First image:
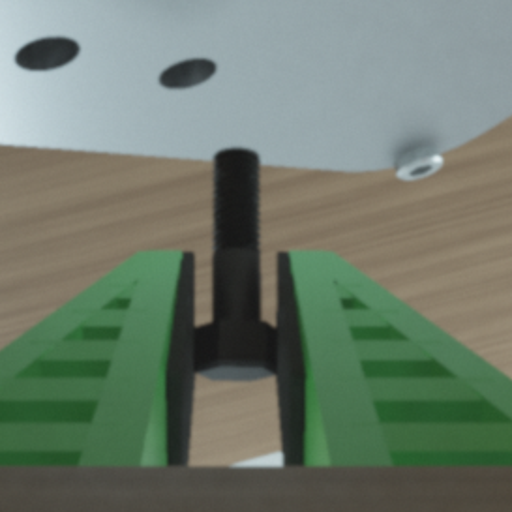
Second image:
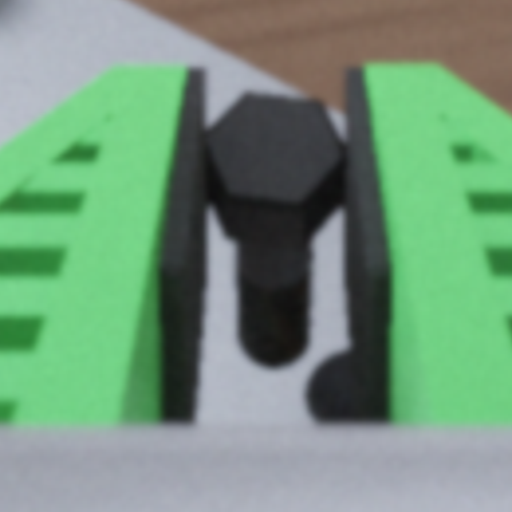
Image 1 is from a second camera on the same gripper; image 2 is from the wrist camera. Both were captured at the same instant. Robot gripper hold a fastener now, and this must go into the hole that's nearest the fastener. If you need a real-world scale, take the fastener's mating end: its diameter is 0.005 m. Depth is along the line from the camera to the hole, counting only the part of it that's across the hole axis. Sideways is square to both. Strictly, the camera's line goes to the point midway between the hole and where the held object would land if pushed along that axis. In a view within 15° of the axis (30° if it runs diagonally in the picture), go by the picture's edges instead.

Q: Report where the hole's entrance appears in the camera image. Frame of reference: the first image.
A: [187, 74]
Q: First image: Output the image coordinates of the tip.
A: [236, 155]
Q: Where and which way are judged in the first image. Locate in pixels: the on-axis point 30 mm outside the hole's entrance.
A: [261, 339]
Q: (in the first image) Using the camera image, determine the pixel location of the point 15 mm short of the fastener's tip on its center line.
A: [236, 297]
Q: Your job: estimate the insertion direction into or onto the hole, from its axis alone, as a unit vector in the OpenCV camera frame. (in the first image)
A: [-0.25, -0.90, 0.36]
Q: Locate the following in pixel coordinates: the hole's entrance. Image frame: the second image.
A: [348, 391]
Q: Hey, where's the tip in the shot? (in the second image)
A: [274, 337]
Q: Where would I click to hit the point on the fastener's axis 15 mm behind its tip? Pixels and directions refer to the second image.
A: [274, 217]
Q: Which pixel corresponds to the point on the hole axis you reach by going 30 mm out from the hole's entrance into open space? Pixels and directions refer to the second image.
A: [232, 174]
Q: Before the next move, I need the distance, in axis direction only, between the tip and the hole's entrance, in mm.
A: 11
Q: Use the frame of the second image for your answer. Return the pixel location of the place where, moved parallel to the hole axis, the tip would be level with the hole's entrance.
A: [313, 405]
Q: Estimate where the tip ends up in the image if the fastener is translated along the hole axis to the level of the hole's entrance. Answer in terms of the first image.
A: [210, 65]
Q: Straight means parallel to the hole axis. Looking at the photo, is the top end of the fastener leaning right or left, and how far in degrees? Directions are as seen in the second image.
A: Right, 14°
